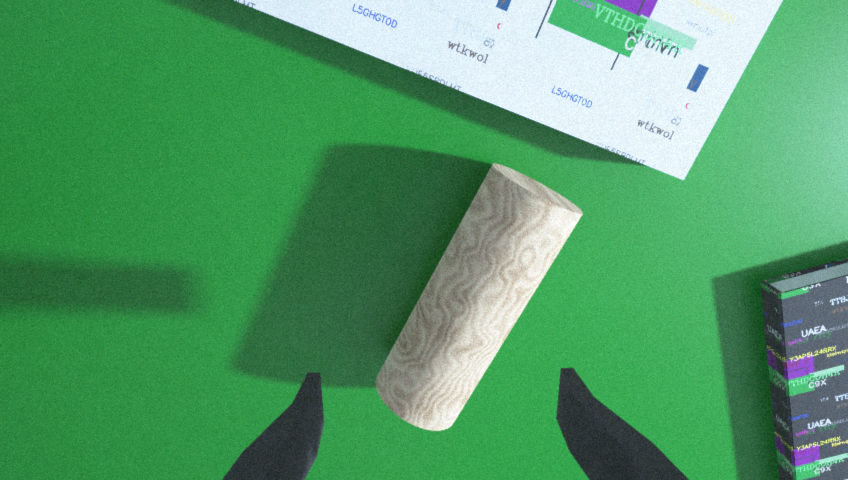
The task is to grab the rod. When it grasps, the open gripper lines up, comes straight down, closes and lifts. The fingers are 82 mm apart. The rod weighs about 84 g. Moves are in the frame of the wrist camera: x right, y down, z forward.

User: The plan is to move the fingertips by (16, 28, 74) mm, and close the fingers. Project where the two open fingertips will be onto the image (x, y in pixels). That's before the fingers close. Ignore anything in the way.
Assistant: (383, 413) and (553, 410)

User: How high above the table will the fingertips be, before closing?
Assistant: 12 mm

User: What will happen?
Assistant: A finger catches its edge, and pushes it aside.
